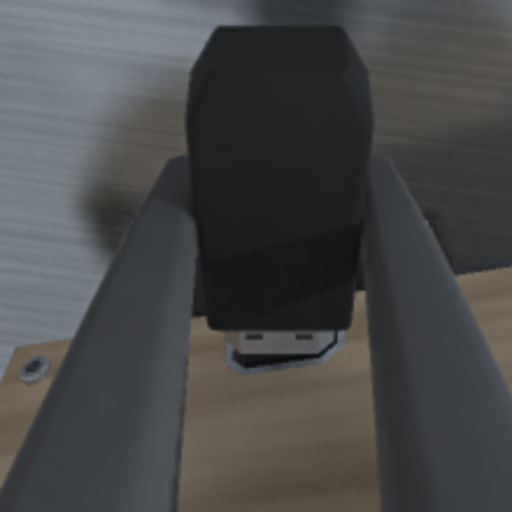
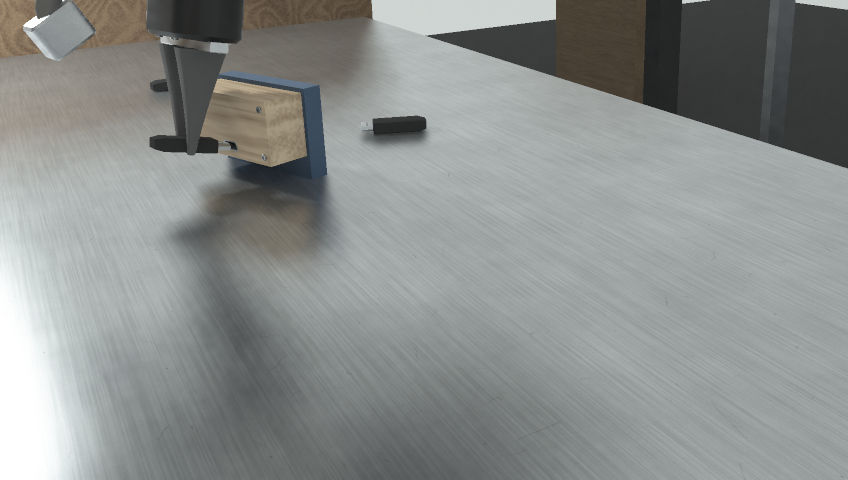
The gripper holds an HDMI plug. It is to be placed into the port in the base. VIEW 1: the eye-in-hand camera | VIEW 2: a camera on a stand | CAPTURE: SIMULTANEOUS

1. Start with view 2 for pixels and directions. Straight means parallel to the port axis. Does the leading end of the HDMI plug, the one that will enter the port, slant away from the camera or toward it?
toward

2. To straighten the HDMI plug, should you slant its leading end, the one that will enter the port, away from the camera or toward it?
away

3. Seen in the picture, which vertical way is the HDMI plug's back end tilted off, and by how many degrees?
Up, 17.0°
